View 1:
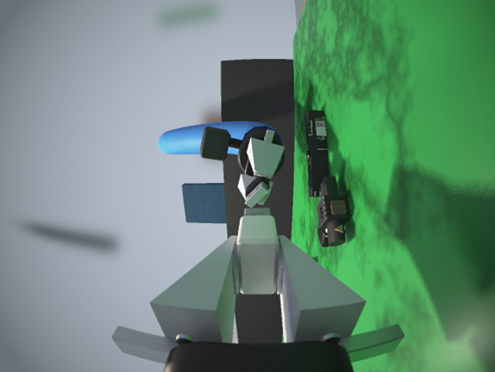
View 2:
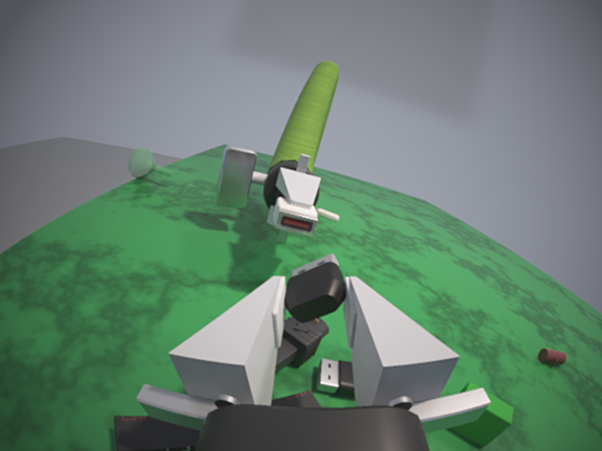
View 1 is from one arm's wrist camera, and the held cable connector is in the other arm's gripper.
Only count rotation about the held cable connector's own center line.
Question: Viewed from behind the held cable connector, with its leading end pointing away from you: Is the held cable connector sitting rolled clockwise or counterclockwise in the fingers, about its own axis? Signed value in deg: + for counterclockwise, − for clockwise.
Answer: 27
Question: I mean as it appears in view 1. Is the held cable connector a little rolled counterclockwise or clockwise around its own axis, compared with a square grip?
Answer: clockwise
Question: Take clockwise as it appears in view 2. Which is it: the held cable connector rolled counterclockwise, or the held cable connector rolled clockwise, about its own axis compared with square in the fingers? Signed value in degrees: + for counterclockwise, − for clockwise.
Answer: 27
